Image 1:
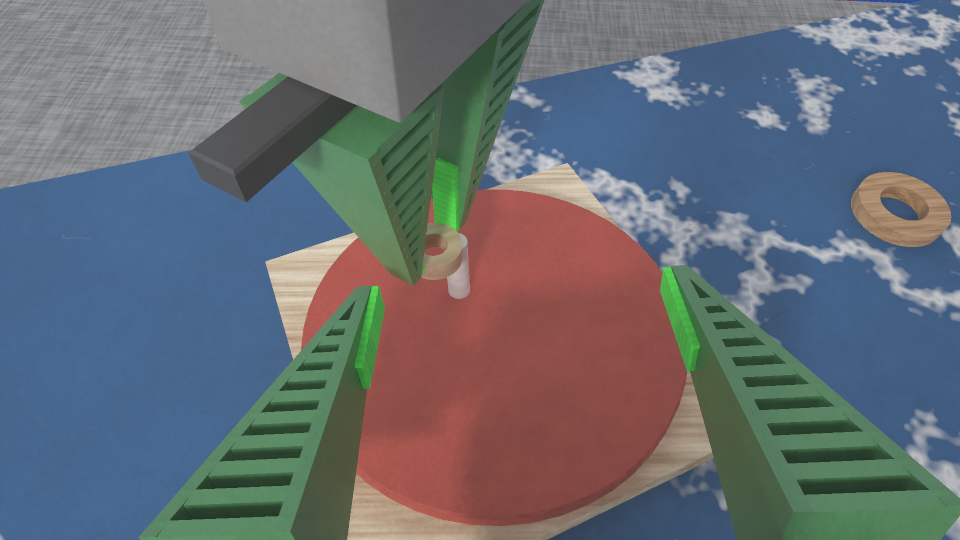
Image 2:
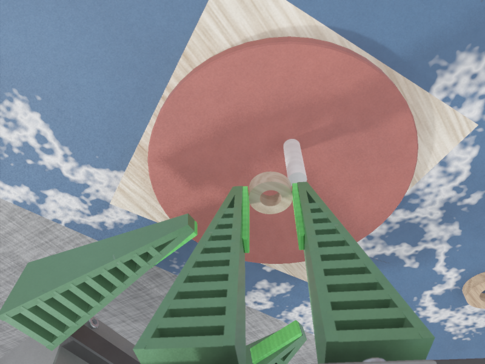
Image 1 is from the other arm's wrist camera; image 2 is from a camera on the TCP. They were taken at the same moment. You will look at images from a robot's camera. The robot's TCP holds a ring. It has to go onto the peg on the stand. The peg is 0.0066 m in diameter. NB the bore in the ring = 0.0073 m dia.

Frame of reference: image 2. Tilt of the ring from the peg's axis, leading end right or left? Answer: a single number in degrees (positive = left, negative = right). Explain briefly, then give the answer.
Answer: Leading end at (269, 187)
10 mm back along its center line: (271, 207)
If it were straight, that would be at (271, 206)
The difference has a component of 0.3 px left
At about 3.07 px/mm, that's 0.3 / 3.07 = 0.1 mm
Its tail end leans asin(0.1 / 10) = 1° that way, so its leading end points right
Answer: -1

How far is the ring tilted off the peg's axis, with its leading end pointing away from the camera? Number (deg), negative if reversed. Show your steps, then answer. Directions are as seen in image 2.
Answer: If it were straight, the ring would be seen about 38° from end-on
It's seen about 41° from end-on
Its tail end leans 41 - 38 = 3° farther from the camera, so its leading end points closer to the camera
Answer: -3

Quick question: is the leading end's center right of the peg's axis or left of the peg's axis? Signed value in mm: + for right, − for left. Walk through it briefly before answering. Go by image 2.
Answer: Leading end at (269, 187), peg at (297, 179)
Gap along the axis ≈ 3.4 mm
Pushed straight on, it lands at (269, 181)
Its miss has a component of 28.0 px left
Scale that way ≈ 2.85 px/mm
Offset = 28.0 / 2.85 = 9.8 mm
Answer: -9.8

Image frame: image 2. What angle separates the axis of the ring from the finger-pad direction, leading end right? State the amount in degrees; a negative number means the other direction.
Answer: 0

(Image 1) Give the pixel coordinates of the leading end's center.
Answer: (434, 257)

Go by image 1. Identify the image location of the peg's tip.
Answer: (455, 241)

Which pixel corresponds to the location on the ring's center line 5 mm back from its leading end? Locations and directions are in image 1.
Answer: (433, 245)

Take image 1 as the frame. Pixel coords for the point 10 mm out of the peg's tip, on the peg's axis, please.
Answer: (453, 216)

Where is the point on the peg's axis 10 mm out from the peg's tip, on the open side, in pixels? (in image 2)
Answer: (300, 198)

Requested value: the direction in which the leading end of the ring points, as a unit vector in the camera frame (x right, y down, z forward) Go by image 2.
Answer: [0.01, -0.64, 0.77]

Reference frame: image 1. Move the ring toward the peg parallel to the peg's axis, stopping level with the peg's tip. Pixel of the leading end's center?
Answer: (435, 265)
